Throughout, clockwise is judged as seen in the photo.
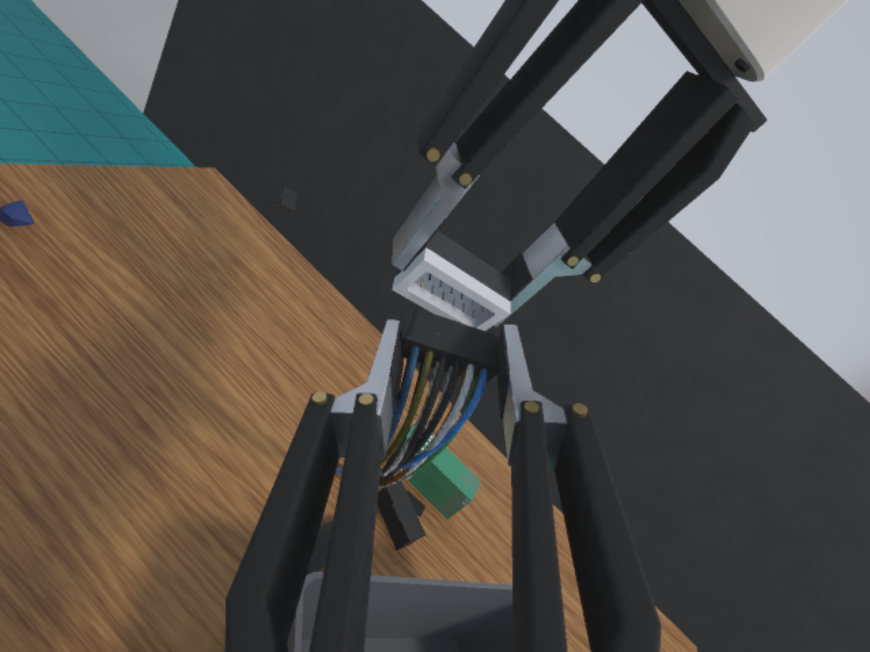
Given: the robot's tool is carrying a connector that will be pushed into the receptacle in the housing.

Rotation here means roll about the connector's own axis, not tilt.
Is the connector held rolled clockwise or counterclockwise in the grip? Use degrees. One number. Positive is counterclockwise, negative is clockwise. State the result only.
-19
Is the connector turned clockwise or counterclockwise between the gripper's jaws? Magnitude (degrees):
clockwise, 19 deg
